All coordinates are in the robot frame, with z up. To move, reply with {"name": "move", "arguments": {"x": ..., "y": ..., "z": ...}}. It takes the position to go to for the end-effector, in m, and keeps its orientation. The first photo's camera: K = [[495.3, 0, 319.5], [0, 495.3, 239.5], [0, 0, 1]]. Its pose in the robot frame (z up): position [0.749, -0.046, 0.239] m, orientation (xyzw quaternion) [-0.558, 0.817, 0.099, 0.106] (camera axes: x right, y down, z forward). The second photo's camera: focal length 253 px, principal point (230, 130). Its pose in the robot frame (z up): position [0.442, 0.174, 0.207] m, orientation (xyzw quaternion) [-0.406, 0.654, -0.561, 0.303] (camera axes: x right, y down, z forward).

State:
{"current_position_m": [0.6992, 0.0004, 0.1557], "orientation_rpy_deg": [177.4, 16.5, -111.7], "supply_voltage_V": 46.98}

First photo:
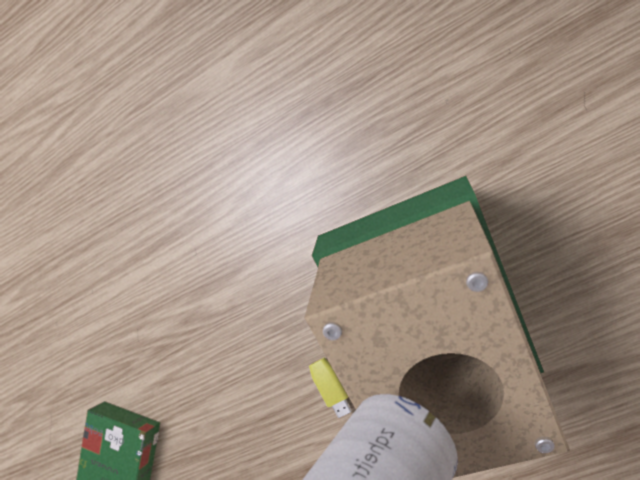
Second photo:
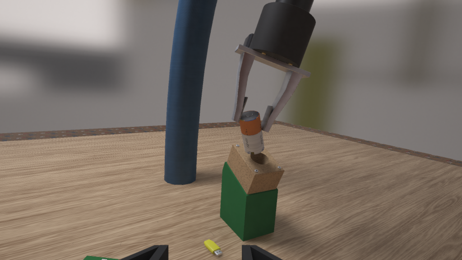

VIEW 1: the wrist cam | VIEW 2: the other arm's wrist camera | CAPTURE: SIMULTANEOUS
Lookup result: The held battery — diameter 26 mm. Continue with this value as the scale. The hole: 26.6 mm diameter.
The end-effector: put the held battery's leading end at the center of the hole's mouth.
{"name": "move", "arguments": {"x": 0.7018, "y": -0.0116, "z": 0.1408}}

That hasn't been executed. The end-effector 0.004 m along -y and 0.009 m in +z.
{"name": "move", "arguments": {"x": 0.6992, "y": -0.0036, "z": 0.1647}}
